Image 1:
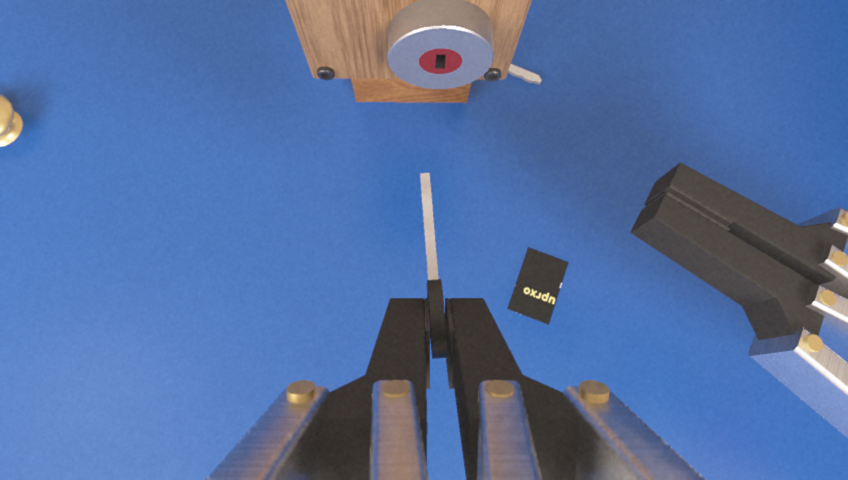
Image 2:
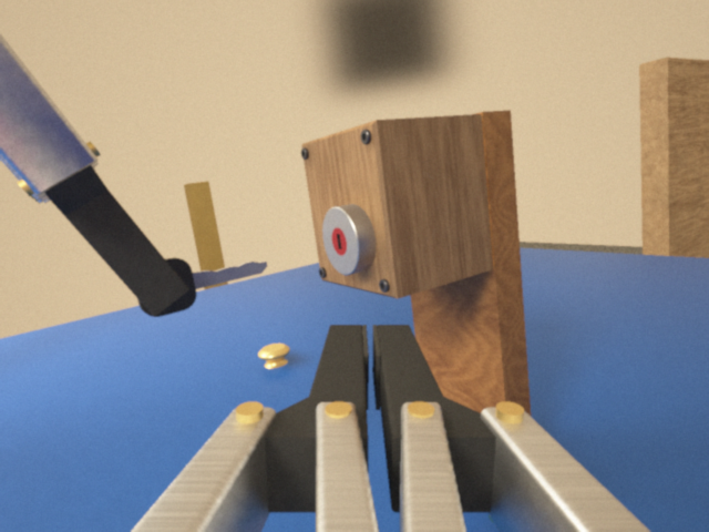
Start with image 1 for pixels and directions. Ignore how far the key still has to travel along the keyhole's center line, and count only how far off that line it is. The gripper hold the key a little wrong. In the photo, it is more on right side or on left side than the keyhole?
Left side
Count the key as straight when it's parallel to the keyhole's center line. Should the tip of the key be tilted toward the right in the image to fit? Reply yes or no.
yes
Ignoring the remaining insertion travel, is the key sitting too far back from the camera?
Yes.
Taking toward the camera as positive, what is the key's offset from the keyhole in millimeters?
-3.1 mm
